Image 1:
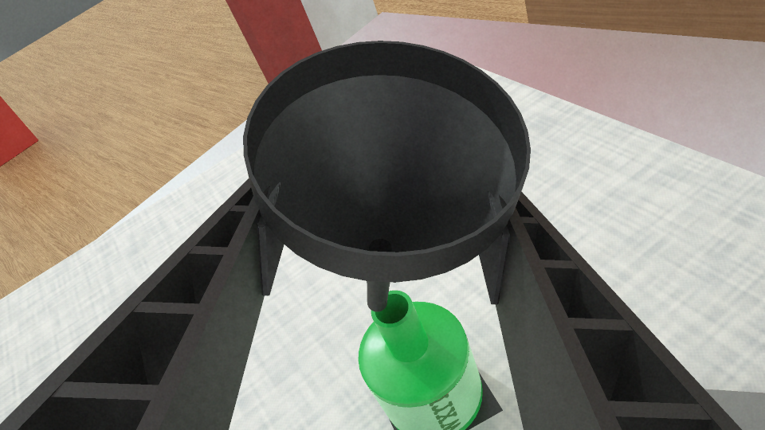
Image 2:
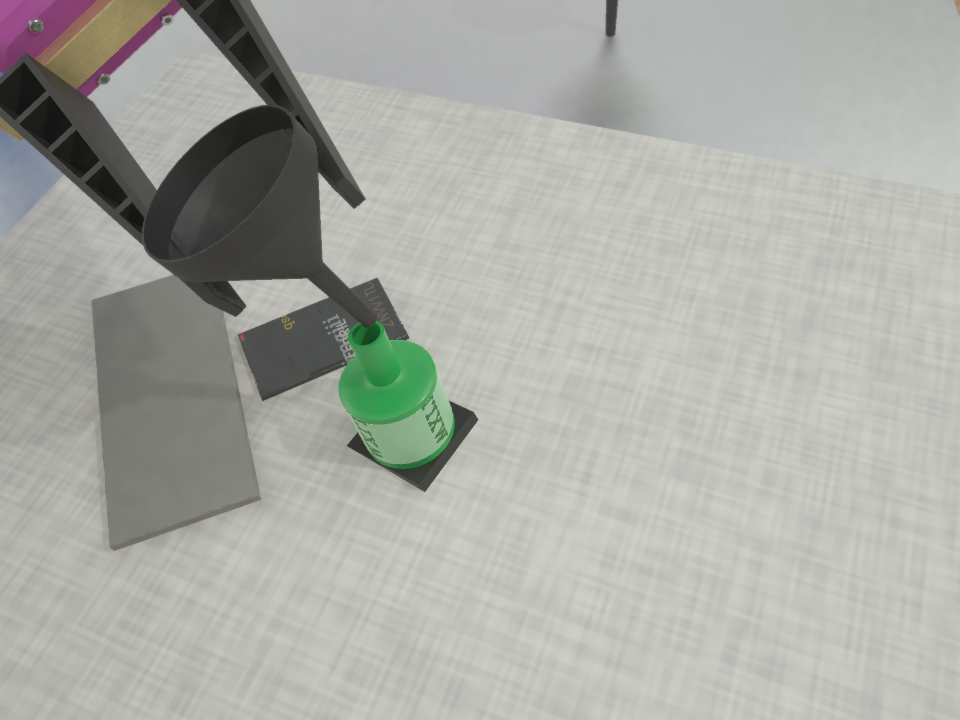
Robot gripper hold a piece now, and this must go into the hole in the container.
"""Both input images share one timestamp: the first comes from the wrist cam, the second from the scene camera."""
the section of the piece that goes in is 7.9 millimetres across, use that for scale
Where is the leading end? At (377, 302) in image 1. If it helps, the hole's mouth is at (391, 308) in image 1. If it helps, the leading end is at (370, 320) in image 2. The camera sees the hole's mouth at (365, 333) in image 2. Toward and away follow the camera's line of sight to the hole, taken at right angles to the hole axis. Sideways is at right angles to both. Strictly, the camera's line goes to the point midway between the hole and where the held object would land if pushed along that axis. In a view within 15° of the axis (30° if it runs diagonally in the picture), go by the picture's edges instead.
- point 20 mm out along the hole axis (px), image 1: (374, 273)
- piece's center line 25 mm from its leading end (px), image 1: (379, 263)
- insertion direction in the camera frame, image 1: [0.27, 0.64, 0.72]
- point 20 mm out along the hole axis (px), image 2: (349, 297)
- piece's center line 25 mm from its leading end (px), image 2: (328, 282)
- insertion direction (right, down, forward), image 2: [0.18, 0.61, 0.77]
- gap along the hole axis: 4.7 mm
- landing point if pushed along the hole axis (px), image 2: (373, 328)
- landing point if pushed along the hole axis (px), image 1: (381, 310)
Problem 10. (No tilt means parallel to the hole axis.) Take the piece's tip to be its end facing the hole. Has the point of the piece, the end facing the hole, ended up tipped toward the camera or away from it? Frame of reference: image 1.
Away from it
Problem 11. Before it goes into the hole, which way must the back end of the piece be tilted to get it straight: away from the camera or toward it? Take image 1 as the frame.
The back end must be tilted 13° away from the camera.
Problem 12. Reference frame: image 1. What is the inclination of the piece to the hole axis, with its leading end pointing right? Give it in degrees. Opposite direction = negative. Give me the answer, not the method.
-14
